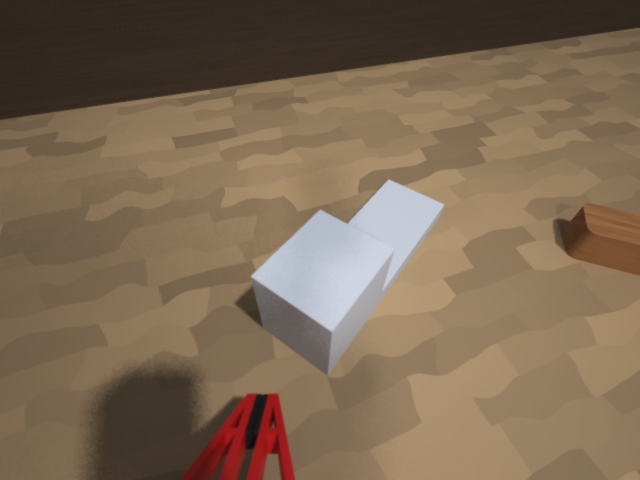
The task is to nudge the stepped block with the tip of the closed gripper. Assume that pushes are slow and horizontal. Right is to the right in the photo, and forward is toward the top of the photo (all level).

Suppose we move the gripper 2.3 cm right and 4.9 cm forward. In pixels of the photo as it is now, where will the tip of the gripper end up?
(323, 289)

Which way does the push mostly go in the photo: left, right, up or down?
up

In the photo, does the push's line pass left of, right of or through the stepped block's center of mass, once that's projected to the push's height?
Through it

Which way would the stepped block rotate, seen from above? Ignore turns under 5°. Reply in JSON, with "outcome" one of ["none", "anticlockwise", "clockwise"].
{"outcome": "none"}

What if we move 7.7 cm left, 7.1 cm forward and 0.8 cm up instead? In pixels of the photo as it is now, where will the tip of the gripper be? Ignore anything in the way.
(117, 241)

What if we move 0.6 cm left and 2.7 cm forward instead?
(254, 334)

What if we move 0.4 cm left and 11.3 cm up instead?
(133, 152)

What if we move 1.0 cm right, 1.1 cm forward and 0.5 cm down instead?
(291, 376)

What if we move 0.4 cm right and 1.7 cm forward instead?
(276, 358)
